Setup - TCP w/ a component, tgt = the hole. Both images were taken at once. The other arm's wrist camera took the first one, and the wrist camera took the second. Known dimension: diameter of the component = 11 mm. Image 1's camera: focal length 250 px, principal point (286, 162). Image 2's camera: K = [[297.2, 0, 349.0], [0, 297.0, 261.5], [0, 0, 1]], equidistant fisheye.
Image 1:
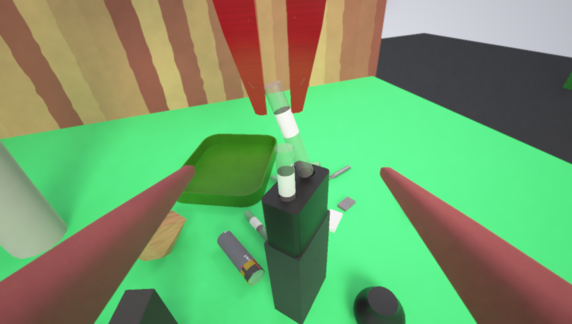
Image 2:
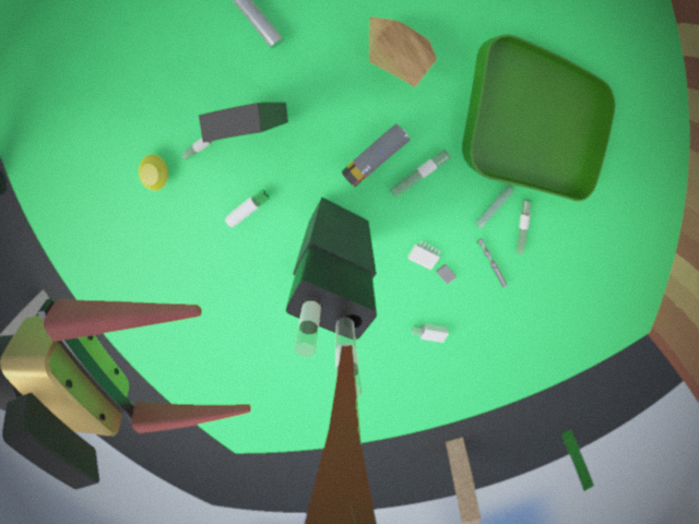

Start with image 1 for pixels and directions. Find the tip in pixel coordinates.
(306, 173)

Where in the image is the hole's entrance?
(306, 172)

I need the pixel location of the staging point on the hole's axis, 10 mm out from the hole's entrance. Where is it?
(306, 161)

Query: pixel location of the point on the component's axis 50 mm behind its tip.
(282, 111)

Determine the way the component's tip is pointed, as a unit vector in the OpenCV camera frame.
[0.34, 0.80, 0.50]

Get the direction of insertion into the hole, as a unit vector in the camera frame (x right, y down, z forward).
[0.06, 0.82, 0.57]

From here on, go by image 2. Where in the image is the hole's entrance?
(352, 321)

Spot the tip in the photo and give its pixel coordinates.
(344, 324)

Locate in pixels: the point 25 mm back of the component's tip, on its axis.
(345, 343)

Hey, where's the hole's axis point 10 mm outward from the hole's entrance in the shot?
(353, 332)

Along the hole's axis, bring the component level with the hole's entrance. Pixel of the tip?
(344, 321)

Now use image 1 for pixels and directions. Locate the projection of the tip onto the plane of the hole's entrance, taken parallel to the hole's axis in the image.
(306, 176)

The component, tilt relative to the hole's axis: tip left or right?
Right

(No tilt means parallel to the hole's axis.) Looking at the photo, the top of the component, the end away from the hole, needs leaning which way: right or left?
right

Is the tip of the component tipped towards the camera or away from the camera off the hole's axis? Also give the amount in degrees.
Towards, 2 degrees

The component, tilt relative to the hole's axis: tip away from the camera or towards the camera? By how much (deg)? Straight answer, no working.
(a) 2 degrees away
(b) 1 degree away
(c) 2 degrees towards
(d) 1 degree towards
c

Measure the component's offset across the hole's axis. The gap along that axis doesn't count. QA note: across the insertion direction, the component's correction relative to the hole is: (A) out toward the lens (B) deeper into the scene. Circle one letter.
B

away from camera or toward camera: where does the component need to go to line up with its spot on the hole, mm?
away from camera, 5.1 mm
